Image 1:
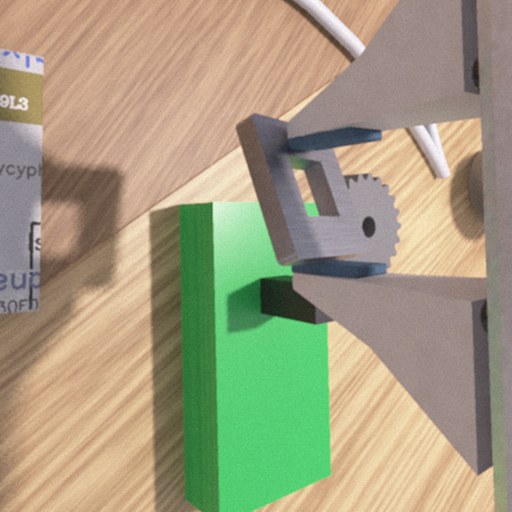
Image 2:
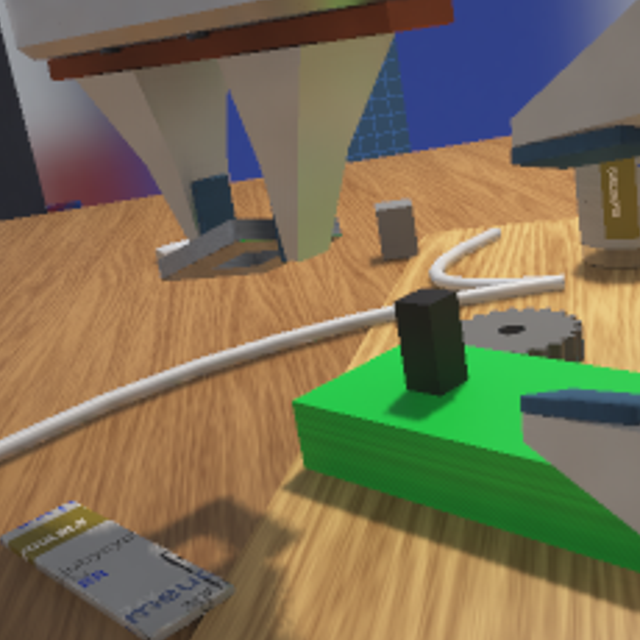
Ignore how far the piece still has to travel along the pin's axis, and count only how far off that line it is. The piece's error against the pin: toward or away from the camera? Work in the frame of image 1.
Toward
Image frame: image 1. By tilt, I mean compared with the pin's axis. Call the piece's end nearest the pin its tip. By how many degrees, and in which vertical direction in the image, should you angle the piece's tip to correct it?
22° up
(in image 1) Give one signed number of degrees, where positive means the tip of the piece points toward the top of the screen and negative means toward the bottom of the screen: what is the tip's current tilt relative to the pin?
-22
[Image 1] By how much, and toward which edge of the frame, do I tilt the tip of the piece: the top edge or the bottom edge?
22° toward the top edge
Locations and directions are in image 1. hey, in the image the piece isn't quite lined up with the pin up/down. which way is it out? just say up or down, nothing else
up
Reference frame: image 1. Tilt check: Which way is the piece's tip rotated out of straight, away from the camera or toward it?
The tip is rotated 11° toward the camera.
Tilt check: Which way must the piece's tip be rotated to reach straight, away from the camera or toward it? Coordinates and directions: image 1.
The tip must be rotated 11° away from the camera.
